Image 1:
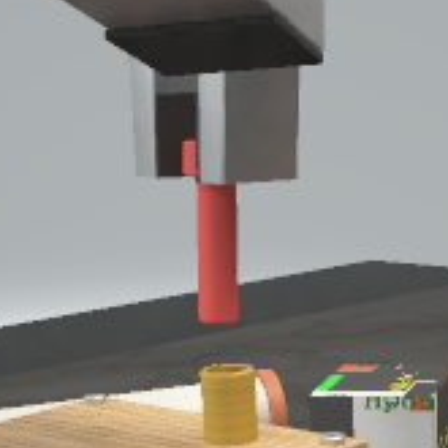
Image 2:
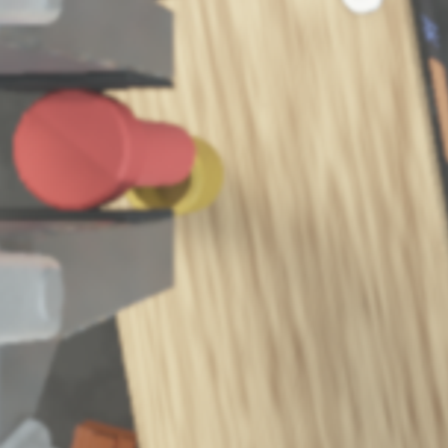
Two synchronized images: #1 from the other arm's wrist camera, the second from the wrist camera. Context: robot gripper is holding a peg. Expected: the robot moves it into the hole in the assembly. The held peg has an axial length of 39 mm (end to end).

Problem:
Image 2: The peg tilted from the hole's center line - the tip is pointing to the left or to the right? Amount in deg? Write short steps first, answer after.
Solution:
Tip at (166, 153)
30 mm back along its center line: (95, 149)
If it were straight, that would be at (104, 156)
The difference has a component of 9.2 px to the left
At about 8.15 px/mm, that's 9.2 / 8.15 = 1.1 mm
Its tail end leans asin(1.1 / 30) = 2° that way, so its tip points to the right
So: 2° right

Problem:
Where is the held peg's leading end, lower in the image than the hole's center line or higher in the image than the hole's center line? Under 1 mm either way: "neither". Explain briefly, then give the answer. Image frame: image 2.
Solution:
Tip at (166, 153), hole at (160, 176)
Gap along the axis ≈ 11.9 mm
Pushed straight in, it lands at (186, 152)
Its miss has a component of 24.6 px toward the top of the picture
Scale that way ≈ 6.88 px/mm
Offset = 24.6 / 6.88 = 3.6 mm
So: higher

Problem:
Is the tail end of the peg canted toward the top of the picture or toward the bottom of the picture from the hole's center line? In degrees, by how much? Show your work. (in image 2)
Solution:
Tip at (166, 153)
30 mm back along its center line: (95, 149)
If it were straight, that would be at (104, 156)
The difference has a component of 6.8 px toward the top of the picture
At about 8.51 px/mm, that's 6.8 / 8.51 = 0.8 mm
Its tail end leans asin(0.8 / 30) = 2° that way, so its tip points toward the bottom of the picture
So: 2° up
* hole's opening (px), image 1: (227, 369)
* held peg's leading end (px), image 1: (218, 320)
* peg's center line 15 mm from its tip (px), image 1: (217, 252)
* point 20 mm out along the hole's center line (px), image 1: (221, 280)
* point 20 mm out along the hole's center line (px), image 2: (122, 180)
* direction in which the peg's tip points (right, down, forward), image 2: [0.31, 0.00, 0.95]
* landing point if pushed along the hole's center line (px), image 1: (222, 374)
